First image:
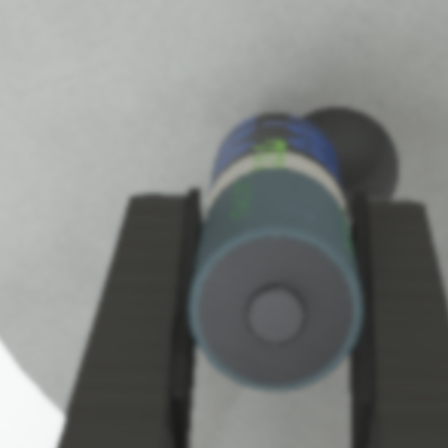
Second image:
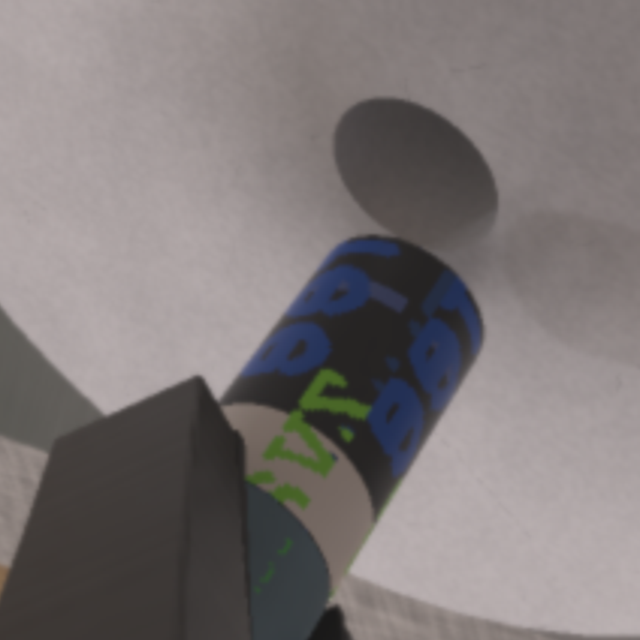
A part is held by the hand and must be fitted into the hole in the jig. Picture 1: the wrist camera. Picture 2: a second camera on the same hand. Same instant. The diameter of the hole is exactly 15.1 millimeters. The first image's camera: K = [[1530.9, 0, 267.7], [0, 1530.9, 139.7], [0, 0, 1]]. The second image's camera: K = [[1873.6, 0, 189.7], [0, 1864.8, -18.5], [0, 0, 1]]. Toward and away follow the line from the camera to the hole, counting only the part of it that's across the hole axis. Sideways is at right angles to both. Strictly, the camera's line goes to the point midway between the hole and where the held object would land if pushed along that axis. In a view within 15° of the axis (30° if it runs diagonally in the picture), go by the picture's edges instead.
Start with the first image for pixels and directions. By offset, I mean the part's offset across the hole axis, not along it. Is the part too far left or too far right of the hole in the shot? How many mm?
Left, 7.2 mm
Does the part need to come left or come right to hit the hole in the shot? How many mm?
Right, 7.2 mm
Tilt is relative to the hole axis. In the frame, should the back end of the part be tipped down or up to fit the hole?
up
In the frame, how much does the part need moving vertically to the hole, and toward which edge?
0.7 mm, toward the bottom edge
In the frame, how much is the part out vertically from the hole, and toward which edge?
0.7 mm, toward the top edge
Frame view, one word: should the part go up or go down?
down
